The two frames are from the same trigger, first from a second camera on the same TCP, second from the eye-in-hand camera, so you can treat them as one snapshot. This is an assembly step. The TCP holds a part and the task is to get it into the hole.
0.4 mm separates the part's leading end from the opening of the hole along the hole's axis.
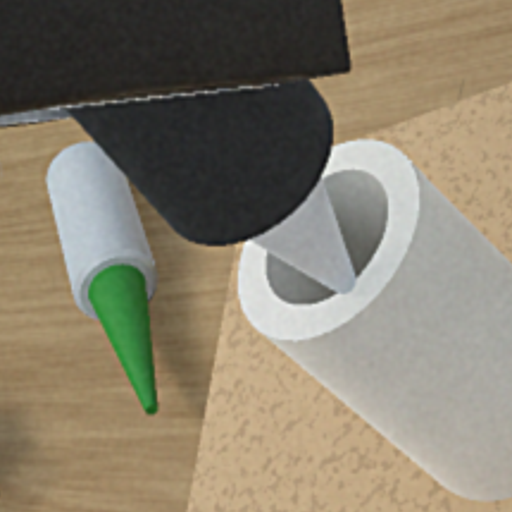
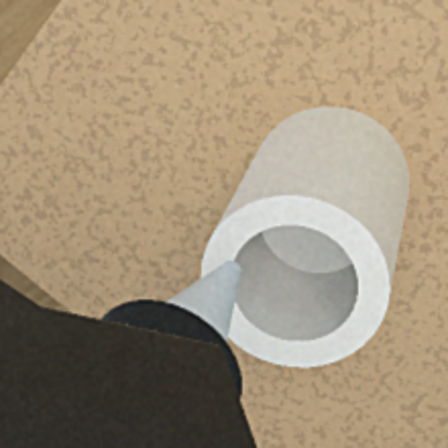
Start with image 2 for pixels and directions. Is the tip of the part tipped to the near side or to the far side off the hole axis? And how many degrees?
near side, 9°
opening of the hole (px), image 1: (325, 235)
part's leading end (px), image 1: (345, 283)
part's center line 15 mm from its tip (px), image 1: (274, 194)
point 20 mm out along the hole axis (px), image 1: (201, 120)
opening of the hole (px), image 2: (293, 284)
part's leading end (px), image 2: (231, 268)
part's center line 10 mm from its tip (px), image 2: (201, 314)
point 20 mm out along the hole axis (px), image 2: (263, 368)
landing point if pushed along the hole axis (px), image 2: (232, 267)
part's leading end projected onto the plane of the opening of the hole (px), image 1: (347, 285)
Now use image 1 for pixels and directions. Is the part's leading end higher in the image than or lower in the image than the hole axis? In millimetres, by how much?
lower, 2 mm
